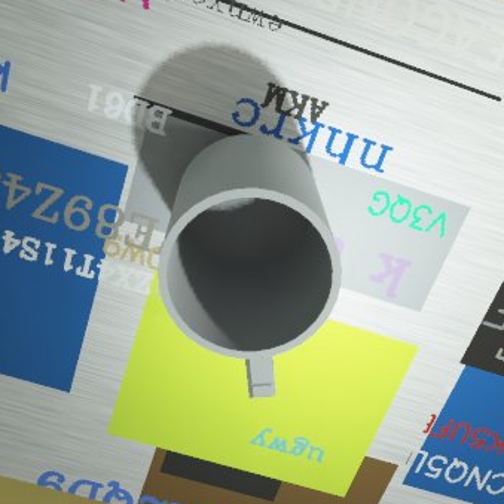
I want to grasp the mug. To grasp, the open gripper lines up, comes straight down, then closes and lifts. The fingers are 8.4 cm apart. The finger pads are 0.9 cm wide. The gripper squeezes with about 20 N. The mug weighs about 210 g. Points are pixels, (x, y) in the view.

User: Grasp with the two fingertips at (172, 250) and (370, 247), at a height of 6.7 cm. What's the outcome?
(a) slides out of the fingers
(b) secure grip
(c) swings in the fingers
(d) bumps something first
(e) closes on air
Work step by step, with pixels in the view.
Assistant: Way in: a finger hits the mug at (159, 287).
Answer: d
